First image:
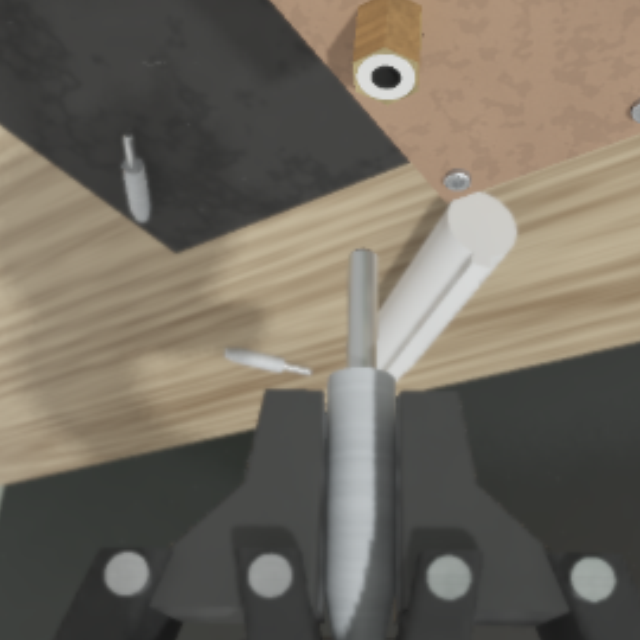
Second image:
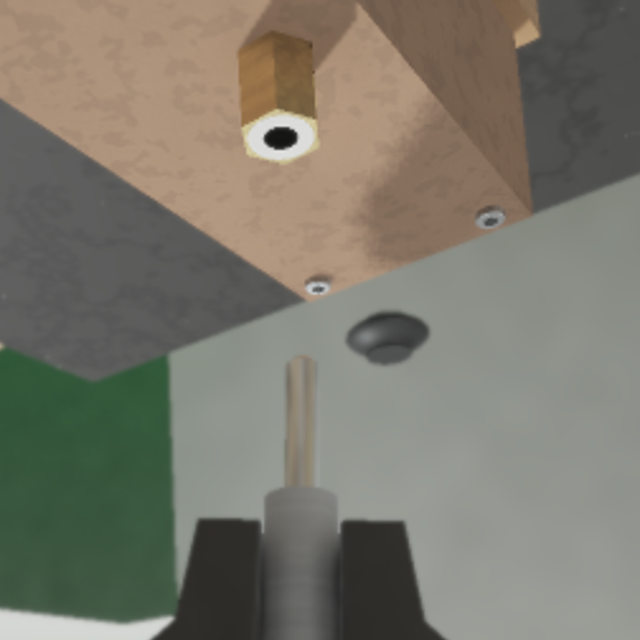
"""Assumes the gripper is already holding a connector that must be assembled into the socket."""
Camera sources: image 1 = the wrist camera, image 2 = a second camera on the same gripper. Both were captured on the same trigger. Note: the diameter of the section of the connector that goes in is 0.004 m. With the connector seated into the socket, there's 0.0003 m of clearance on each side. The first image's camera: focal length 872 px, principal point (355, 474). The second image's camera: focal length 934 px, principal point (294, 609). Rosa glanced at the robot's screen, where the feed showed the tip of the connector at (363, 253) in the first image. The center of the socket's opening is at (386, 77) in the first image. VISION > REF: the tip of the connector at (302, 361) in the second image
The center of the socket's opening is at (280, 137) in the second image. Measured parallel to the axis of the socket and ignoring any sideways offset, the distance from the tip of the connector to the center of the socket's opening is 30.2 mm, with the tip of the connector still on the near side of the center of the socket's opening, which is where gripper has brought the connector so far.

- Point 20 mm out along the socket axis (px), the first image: (376, 190)
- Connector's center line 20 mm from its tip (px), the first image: (361, 394)
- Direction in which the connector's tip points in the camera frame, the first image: [0.01, -0.97, 0.26]
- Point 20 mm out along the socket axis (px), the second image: (289, 284)
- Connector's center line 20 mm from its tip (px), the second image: (301, 516)
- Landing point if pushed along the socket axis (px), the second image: (289, 136)
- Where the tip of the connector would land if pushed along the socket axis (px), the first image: (378, 78)

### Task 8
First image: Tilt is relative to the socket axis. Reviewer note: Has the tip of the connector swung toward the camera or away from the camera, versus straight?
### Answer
The tip has swung 6° toward the camera.

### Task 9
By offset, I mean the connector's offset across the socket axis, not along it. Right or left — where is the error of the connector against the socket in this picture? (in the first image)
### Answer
Left

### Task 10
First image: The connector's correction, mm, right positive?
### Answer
1 mm

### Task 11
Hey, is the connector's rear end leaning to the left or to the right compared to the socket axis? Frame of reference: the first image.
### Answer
Right
